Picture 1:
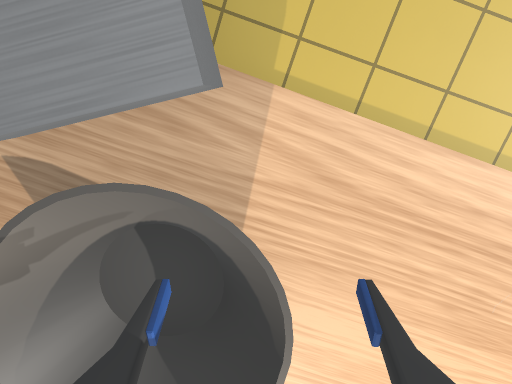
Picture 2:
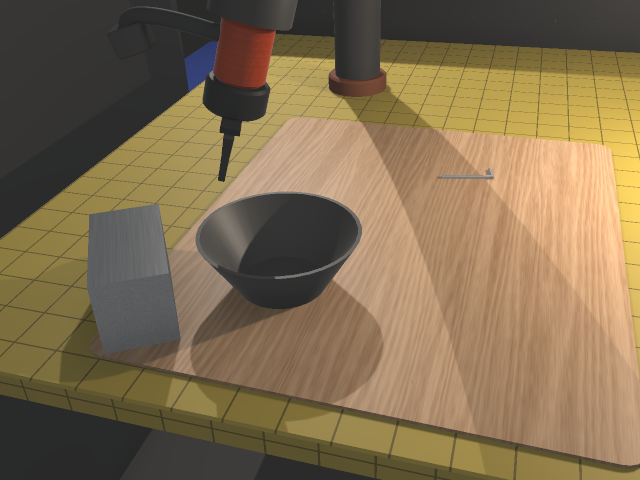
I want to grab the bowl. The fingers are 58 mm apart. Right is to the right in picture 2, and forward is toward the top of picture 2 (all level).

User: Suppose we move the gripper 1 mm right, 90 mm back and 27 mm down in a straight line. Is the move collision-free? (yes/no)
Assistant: yes
